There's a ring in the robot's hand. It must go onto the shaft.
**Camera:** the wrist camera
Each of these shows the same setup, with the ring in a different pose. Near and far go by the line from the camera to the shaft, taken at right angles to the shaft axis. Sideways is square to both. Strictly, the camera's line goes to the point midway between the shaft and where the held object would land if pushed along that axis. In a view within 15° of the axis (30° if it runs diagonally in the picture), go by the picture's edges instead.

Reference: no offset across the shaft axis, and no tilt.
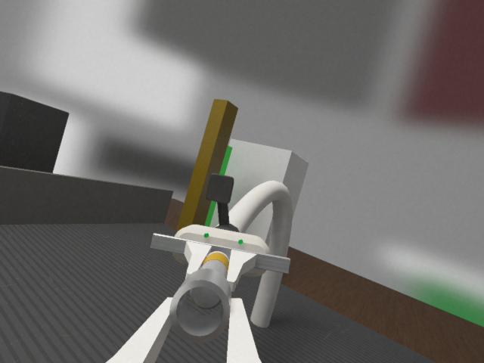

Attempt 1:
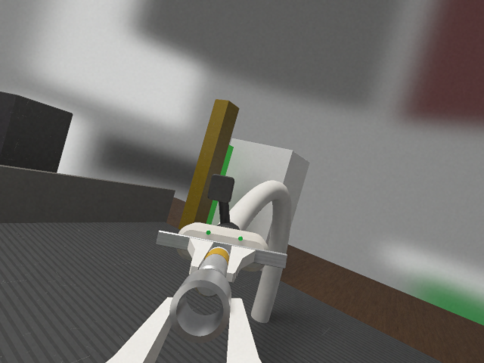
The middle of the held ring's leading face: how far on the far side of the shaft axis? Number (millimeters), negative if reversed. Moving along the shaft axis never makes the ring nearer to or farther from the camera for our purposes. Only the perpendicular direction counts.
0.3
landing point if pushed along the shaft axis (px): (210, 283)

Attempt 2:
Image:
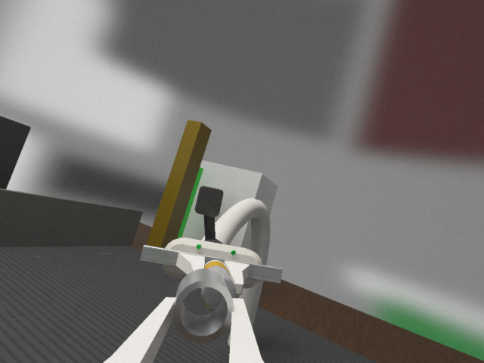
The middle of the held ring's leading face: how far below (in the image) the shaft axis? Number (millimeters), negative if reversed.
-0.5
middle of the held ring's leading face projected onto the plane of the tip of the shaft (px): (202, 293)
